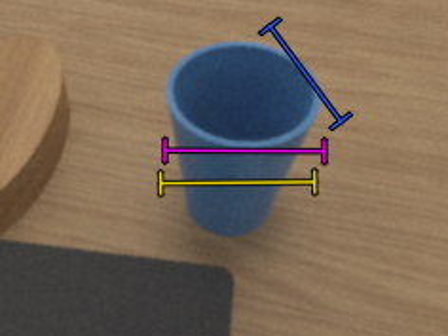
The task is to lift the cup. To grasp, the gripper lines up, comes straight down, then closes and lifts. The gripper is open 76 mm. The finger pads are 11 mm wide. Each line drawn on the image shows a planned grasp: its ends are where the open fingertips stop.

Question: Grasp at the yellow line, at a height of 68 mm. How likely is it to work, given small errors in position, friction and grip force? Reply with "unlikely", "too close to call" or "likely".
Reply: unlikely
